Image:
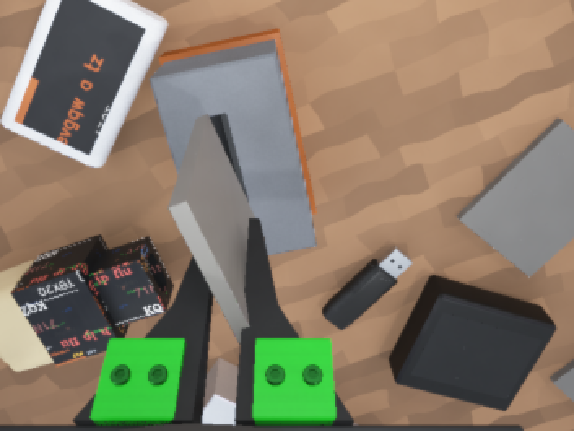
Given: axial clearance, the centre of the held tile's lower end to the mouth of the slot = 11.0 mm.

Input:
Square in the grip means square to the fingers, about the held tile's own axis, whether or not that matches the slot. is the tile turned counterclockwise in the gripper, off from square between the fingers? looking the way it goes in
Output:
yes

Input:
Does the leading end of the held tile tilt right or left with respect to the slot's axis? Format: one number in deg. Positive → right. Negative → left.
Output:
-2.3

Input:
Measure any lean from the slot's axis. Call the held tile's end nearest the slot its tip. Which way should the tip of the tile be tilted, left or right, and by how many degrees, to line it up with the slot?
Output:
Right, 2.3 degrees

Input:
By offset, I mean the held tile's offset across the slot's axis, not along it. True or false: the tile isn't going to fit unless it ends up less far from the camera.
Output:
False

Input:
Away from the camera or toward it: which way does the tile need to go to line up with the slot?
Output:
away

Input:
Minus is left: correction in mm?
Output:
1 mm

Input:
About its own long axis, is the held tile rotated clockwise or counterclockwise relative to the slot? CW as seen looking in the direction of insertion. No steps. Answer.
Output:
counterclockwise
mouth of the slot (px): (234, 181)
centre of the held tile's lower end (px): (232, 180)
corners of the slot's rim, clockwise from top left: (209, 117), (226, 113), (258, 241), (243, 244)
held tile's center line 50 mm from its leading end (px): (226, 261)
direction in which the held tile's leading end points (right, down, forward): [-0.07, -0.33, 0.94]
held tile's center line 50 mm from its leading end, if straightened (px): (218, 260)
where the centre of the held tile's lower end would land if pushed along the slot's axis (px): (234, 168)
